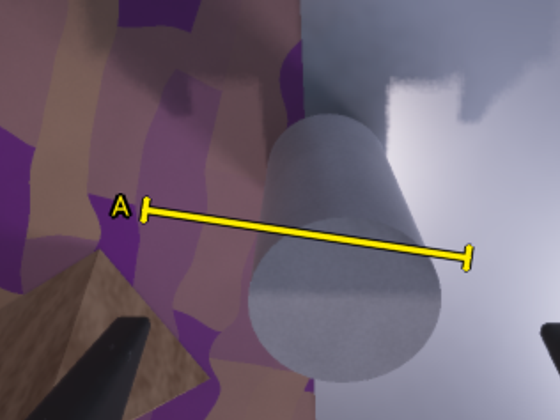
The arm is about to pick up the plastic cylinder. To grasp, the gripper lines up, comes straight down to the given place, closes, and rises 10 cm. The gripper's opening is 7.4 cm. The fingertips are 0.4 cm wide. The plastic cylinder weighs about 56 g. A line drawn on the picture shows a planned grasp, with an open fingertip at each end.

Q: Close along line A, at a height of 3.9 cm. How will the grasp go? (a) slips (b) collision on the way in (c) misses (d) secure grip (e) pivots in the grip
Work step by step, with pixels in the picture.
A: Open fingertips: [145, 209] and [467, 257]
Way in: clear.
The fingers overlap it by 2.3 cm from their tips.
Width at the pads: 3.5 cm
Once gripped, the pads press on it head-on.
Weight: about 56 g
Center of mass: [333, 222], 0.0 cm horizontally from the middle of where it's gripped
The pads can hold that.
Answer: d
